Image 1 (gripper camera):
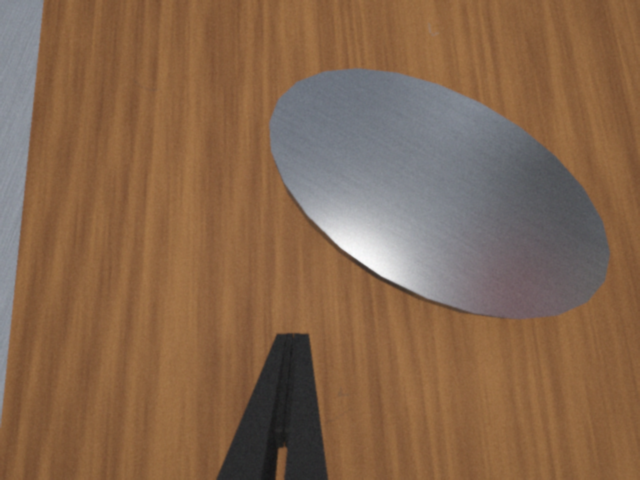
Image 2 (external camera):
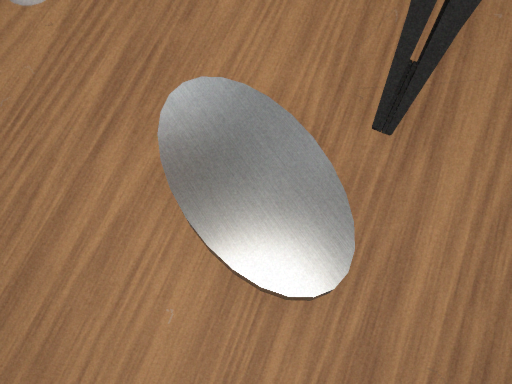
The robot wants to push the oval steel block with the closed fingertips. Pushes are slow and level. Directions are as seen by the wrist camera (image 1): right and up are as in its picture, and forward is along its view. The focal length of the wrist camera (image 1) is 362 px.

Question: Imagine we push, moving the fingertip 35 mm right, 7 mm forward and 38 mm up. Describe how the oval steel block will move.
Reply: It slides along with almost no turn.

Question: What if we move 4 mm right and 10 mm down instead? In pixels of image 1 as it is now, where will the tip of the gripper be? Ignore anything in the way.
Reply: [304, 371]

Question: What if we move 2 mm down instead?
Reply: [292, 346]

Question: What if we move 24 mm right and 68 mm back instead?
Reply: [435, 477]

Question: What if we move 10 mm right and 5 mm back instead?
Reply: [325, 344]
